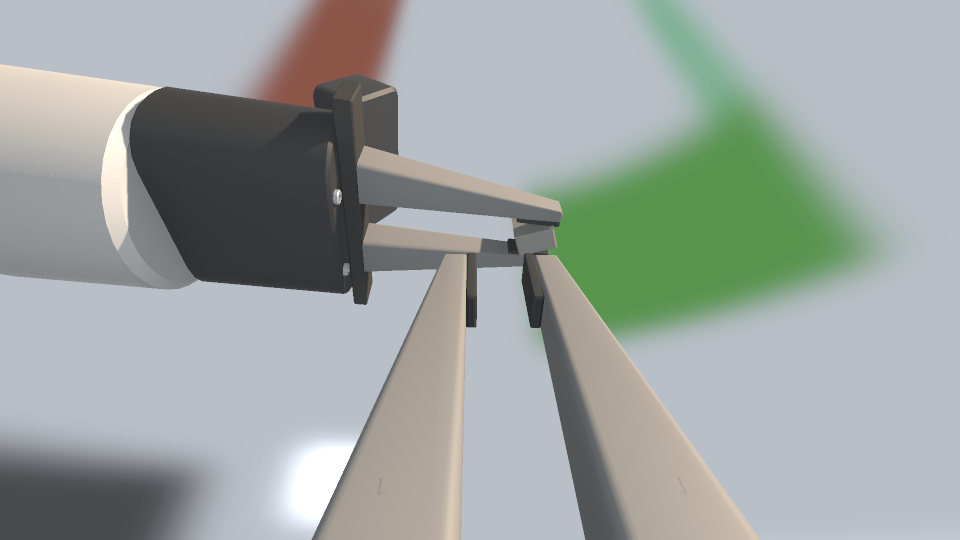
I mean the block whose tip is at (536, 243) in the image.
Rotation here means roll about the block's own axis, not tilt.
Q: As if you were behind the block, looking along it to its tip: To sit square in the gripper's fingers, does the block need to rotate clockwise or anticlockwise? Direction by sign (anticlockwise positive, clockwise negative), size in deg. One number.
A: +24.3
